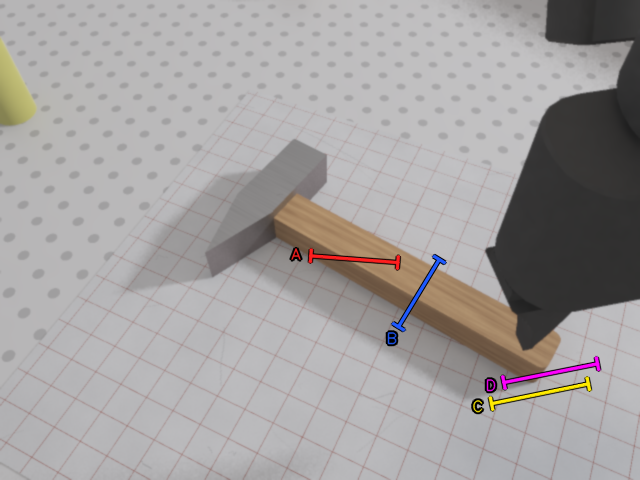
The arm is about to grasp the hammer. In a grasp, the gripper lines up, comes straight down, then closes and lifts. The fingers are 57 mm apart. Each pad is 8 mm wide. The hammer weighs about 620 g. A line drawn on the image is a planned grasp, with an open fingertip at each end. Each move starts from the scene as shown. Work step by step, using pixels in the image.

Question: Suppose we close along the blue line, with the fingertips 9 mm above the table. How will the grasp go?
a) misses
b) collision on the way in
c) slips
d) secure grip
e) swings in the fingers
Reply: Open fingertips: [398, 326] and [439, 259]
Way in: clear.
The fingers overlap it by 12 mm from their tips.
Width at the pads: 25 mm
Once gripped, the pads press on it head-on.
Weight: about 620 g
Center of mass: [285, 207], 108 mm horizontally from the middle of where it's gripped
That's more twist than the pads can resist.
Answer: e

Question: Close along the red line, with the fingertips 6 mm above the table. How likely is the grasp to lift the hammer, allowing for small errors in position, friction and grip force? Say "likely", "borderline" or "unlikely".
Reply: Open fingertips: [310, 255] and [397, 262]
Way in: a finger hits the hammer at [310, 237].
Answer: unlikely
